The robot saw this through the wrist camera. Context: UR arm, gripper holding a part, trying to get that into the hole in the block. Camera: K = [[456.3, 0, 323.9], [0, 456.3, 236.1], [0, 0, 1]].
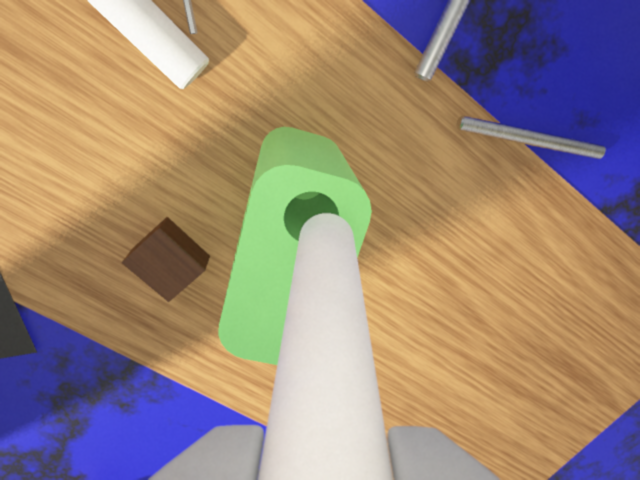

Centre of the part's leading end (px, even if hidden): [326, 238]
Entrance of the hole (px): [311, 218]
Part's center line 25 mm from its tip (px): [326, 270]
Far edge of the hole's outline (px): [317, 243]
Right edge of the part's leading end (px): [350, 233]
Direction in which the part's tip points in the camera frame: [0.01, -0.33, 0.94]
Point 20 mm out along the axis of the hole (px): [316, 242]
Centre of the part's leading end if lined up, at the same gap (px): [311, 220]
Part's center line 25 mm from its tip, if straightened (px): [335, 273]
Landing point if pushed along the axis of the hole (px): [326, 236]

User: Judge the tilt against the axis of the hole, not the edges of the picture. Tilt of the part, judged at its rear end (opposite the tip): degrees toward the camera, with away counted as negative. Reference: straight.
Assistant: 3°

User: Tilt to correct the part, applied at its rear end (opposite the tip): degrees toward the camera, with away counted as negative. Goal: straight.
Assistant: -3°

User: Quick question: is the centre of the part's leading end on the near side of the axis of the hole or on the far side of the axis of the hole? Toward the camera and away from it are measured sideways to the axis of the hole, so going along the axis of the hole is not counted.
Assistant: Far side

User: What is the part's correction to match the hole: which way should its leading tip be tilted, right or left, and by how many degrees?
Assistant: Left, 5 degrees

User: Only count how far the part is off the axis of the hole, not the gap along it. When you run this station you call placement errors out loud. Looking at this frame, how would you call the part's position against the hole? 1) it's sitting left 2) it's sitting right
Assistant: 2

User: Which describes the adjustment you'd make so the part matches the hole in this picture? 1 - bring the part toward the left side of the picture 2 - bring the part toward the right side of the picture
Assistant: 1
